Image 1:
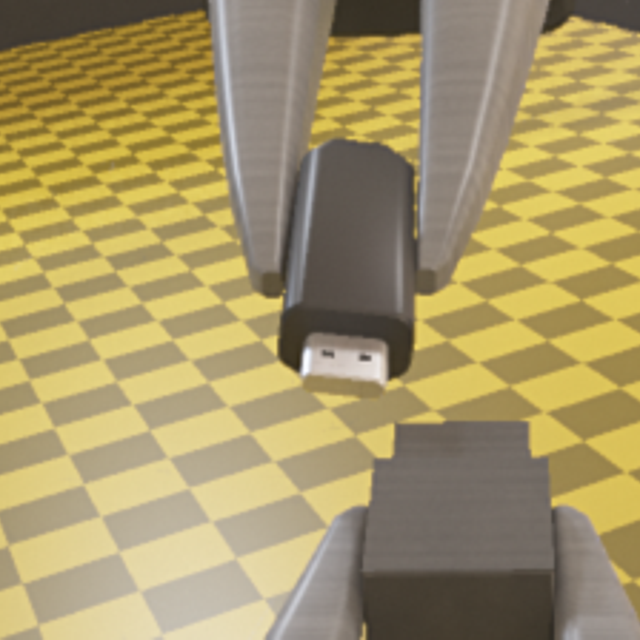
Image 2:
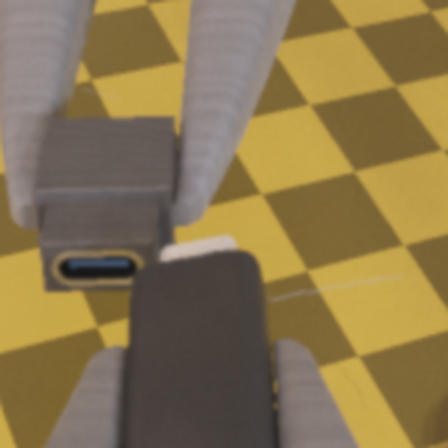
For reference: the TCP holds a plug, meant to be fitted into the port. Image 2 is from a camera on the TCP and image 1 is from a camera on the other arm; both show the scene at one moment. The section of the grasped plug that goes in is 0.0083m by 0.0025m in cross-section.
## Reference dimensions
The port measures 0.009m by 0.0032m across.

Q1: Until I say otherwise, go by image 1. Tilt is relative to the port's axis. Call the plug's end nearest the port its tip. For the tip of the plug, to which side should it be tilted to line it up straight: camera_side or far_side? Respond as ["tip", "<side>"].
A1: ["tip", "camera_side"]
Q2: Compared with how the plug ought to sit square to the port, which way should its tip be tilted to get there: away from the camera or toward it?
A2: Toward it
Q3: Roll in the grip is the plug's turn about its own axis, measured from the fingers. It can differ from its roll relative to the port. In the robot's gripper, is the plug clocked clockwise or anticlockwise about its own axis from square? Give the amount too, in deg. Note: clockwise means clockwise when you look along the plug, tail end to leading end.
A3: anticlockwise, 9 deg
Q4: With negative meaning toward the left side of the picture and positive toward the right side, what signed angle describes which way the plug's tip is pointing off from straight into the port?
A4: +2°
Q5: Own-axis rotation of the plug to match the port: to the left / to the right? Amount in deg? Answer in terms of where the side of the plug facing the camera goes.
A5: left, 9 deg
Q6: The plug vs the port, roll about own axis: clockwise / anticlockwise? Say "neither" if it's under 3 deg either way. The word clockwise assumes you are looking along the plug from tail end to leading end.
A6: anticlockwise
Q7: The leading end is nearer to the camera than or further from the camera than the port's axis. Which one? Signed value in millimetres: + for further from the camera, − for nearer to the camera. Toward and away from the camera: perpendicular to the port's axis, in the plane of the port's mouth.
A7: -4
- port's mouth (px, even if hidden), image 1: (462, 450)
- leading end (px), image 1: (343, 386)
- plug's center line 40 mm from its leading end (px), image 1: (356, 184)
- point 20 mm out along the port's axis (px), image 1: (465, 339)
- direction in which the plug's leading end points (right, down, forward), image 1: [0.05, 0.37, -0.93]
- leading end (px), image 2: (198, 249)
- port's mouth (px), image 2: (98, 267)
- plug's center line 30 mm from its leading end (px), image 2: (200, 436)
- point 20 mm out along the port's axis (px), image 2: (80, 391)
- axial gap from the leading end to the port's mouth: 4 mm
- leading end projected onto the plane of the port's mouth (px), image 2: (199, 229)
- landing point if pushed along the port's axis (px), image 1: (340, 408)
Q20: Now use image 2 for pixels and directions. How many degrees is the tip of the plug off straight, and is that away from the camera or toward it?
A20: 3°, away from the camera
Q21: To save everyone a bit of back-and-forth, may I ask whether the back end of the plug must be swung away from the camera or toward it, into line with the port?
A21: Away
